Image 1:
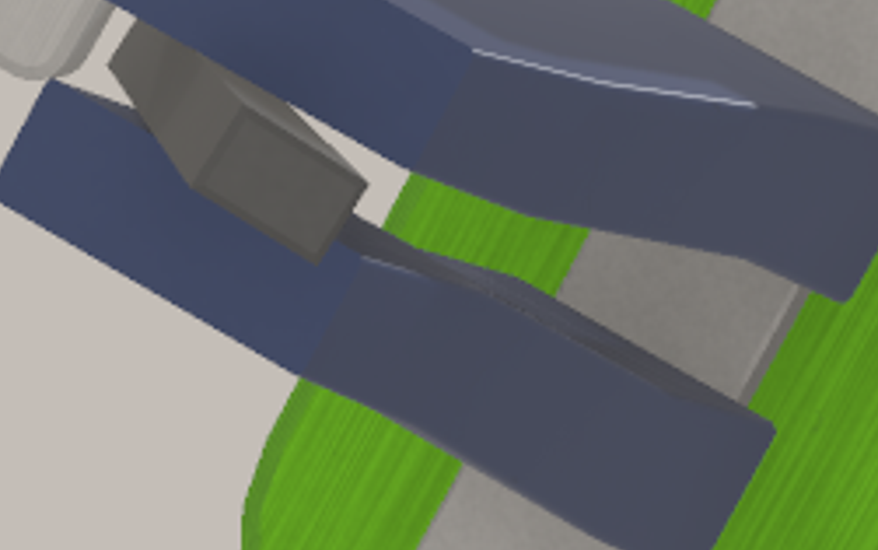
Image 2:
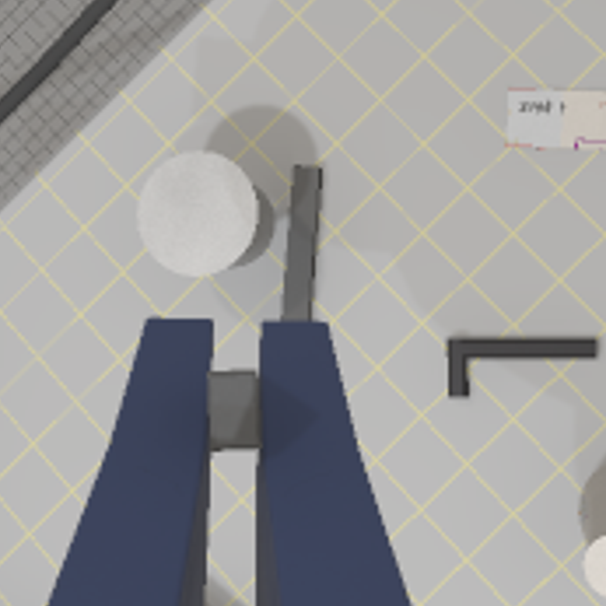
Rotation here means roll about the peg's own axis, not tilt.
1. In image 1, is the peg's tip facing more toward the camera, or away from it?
toward
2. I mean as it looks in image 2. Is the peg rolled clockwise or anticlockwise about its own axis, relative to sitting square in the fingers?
anticlockwise
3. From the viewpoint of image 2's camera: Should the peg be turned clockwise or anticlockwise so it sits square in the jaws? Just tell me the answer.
clockwise
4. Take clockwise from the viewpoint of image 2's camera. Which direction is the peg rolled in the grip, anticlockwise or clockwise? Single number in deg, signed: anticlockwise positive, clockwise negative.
+4
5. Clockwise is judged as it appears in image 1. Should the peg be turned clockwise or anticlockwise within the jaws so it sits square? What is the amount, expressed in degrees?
anticlockwise, 4°
